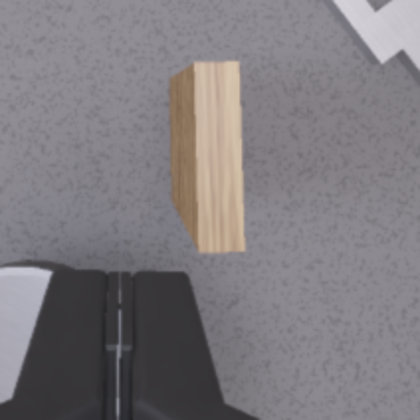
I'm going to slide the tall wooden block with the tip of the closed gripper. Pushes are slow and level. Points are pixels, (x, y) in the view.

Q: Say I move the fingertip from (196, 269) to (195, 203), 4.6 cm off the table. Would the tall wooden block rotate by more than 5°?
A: No
